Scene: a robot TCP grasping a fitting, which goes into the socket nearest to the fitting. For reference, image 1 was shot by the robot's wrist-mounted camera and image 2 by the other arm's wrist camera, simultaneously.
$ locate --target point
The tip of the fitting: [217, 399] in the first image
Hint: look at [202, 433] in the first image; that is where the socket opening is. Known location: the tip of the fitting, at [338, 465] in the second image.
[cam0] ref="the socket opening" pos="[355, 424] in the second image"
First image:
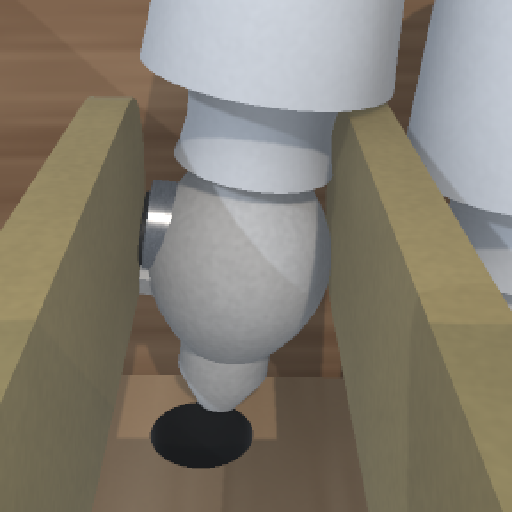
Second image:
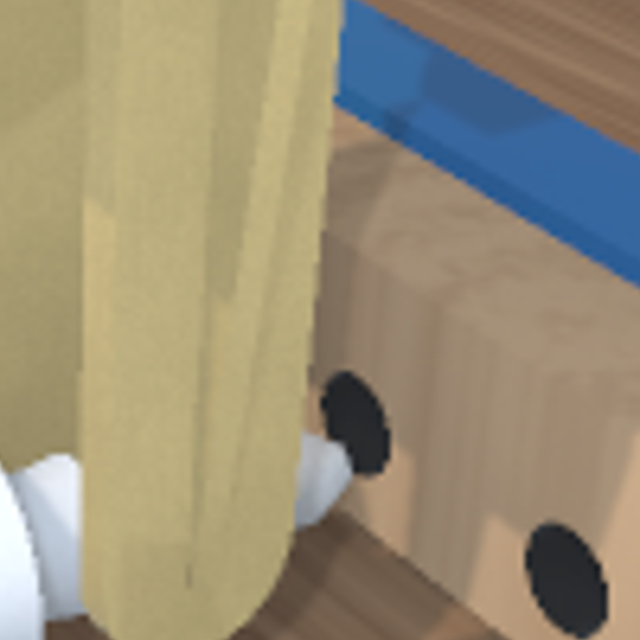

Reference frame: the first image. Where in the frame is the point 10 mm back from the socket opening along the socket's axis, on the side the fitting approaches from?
[201, 355]

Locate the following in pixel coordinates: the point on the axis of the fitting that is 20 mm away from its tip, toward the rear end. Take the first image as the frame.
[241, 244]

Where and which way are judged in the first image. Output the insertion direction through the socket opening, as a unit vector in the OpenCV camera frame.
[-0.02, 0.91, 0.40]

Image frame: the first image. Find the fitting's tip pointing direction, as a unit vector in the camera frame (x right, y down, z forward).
[-0.14, 0.90, 0.40]

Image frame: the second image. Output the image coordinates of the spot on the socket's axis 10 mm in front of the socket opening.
[275, 453]

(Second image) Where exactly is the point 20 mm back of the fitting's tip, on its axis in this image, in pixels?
[163, 511]

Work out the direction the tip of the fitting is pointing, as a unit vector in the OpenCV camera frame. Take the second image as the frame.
[0.87, -0.20, 0.45]

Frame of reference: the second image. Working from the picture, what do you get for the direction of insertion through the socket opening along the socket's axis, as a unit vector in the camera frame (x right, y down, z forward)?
[0.81, -0.26, 0.54]

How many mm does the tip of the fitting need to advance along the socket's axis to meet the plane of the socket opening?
0 mm

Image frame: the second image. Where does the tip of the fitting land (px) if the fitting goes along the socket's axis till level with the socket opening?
[341, 464]

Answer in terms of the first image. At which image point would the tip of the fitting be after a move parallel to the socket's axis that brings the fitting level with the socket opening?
[217, 402]

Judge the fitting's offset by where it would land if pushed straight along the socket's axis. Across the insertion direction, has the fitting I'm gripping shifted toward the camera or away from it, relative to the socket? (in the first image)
It has shifted away from the camera.

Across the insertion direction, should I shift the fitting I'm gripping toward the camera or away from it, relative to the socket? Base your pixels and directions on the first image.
I should shift it toward the camera.

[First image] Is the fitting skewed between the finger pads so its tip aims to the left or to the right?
left

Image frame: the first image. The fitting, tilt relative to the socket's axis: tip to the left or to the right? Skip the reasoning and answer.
left

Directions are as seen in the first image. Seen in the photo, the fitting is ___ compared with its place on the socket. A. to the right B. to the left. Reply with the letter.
A

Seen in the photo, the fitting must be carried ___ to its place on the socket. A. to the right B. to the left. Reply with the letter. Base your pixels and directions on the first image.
B

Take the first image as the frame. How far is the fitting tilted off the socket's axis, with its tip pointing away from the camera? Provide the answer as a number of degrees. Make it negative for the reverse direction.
1
